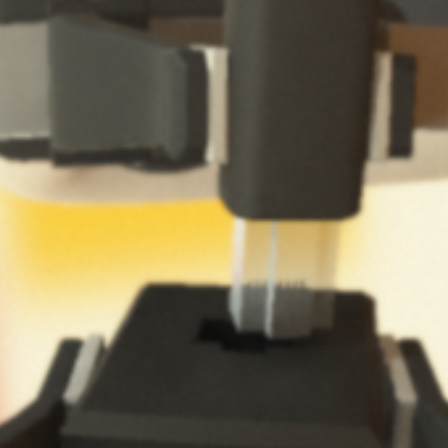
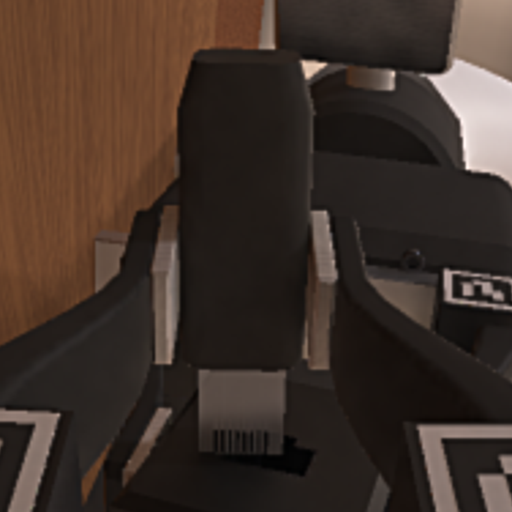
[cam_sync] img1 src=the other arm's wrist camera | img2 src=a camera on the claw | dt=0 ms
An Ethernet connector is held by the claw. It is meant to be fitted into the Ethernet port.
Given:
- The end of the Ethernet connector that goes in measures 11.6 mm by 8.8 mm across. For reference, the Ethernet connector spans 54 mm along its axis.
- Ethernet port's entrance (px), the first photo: (245, 332)
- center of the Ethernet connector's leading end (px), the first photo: (280, 320)
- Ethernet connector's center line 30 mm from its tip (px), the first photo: (296, 82)
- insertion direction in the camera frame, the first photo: [0.00, 0.89, 0.45]
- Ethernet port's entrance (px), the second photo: (270, 454)
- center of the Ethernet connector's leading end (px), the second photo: (241, 441)
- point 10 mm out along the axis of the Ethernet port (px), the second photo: (275, 395)
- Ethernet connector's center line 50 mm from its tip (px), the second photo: (246, 90)
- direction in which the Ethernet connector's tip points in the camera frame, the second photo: [-0.01, 0.92, 0.38]
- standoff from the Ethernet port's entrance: 1.6 mm
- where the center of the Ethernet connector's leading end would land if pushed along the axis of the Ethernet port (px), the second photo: (240, 450)
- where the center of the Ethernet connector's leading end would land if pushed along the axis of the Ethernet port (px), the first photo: (279, 331)
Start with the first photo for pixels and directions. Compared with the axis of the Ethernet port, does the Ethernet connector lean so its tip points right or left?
left
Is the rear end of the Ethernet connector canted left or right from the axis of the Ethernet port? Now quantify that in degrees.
right, 3°
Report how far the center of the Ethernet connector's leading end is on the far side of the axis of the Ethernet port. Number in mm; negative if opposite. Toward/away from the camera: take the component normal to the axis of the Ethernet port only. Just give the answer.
0.3
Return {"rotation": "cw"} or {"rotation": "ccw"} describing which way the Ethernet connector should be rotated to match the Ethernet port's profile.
{"rotation": "cw"}
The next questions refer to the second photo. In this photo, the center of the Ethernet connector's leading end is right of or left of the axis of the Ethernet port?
left
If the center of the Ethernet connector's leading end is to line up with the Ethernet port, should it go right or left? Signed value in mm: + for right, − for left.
4.3
